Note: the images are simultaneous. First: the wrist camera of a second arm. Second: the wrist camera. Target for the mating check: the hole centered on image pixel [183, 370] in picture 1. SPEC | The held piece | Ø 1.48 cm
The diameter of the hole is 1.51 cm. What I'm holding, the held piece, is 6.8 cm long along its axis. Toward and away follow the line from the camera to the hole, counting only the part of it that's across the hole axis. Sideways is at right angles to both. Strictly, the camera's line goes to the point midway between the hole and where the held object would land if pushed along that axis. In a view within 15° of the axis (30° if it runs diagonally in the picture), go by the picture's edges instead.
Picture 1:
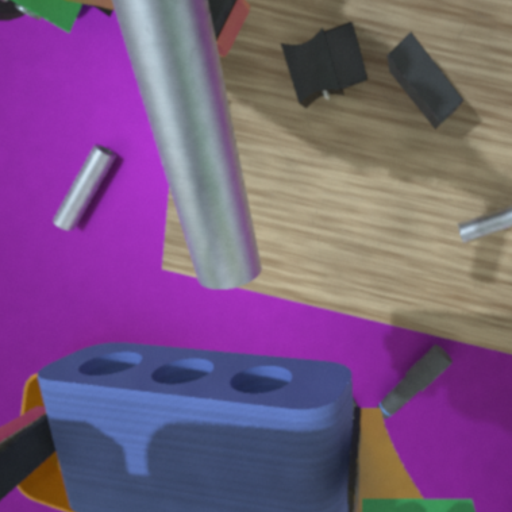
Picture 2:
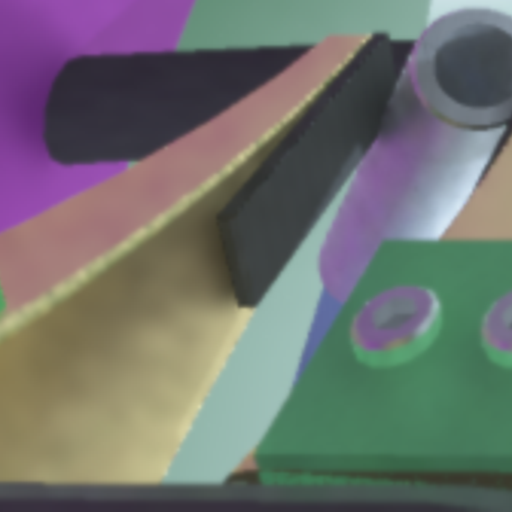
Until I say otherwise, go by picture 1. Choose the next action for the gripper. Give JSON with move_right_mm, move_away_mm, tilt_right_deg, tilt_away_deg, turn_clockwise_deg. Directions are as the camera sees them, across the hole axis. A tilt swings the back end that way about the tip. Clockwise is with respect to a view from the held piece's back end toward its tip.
{"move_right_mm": -13.6, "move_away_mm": 8.2, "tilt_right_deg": 8, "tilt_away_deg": 17, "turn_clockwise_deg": 0}
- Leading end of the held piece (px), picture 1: [230, 272]
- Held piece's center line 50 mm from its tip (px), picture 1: [165, 18]
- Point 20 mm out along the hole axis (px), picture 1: [172, 296]
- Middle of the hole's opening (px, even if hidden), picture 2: [373, 406]
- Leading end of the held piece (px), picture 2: [370, 255]
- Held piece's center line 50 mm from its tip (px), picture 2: [443, 128]
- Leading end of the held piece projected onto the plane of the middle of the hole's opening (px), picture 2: [395, 301]
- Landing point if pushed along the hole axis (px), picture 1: [240, 374]
